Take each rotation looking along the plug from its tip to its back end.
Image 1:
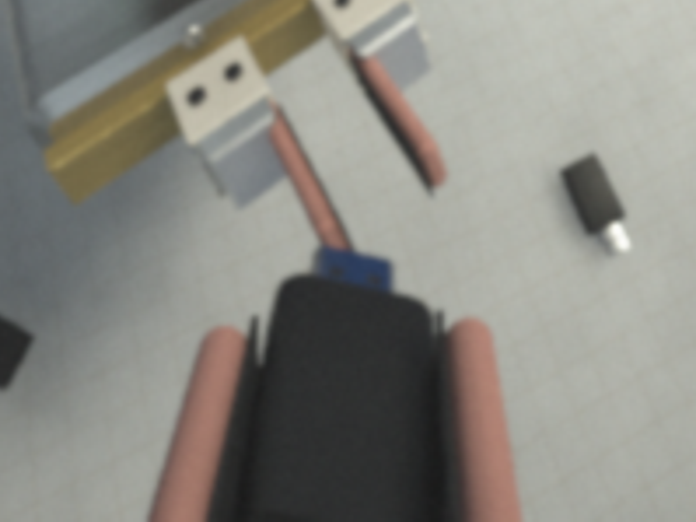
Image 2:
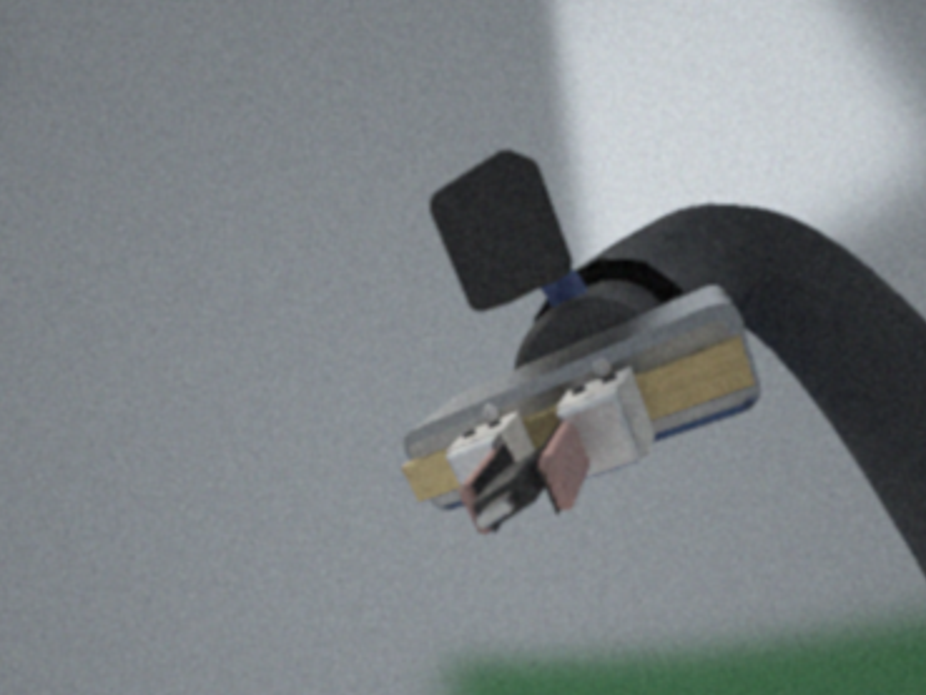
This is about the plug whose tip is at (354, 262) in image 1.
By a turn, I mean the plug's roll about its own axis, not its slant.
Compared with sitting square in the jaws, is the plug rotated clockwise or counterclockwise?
Counterclockwise
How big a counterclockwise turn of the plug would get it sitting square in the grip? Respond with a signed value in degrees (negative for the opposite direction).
-14
